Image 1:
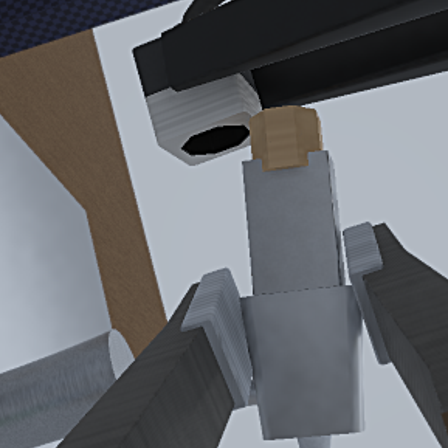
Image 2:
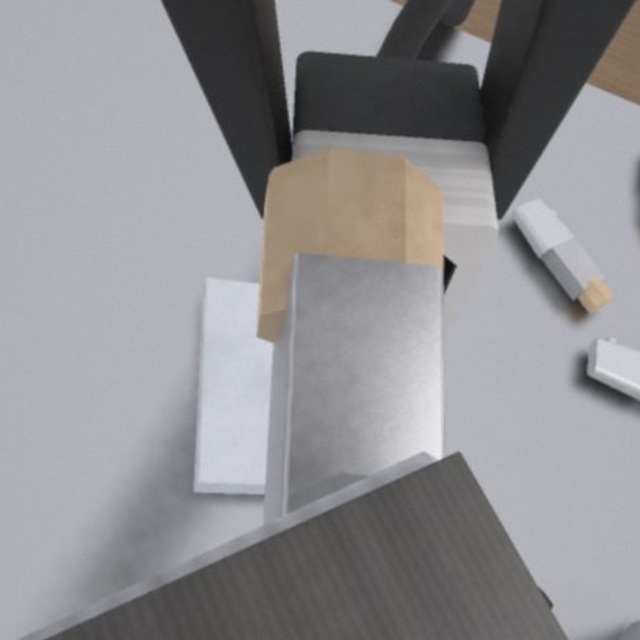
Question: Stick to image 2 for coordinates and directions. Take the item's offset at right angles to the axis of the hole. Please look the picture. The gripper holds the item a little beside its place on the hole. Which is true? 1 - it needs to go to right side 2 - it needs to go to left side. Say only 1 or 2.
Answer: 1
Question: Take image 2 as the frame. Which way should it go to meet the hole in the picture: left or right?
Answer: Right
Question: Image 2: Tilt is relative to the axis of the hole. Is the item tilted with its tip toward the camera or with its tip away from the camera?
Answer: It's tilted 11° with its tip toward the camera.
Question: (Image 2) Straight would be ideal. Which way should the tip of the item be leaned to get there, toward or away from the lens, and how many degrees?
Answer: Away from the lens, 11°
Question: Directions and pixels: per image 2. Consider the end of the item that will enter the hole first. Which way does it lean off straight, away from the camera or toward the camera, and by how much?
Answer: Toward the camera, 11°
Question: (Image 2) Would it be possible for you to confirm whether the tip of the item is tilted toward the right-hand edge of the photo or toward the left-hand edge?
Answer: It is tilted toward the right-hand edge.
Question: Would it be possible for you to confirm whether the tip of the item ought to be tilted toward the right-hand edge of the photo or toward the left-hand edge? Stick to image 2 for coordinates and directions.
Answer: It ought to be tilted toward the left-hand edge.
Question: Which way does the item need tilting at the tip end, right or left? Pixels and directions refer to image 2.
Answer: Left
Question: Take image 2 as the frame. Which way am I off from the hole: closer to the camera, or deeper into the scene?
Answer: Closer to the camera.
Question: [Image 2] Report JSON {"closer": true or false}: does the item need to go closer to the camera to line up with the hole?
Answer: {"closer": false}
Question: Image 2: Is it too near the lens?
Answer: Yes
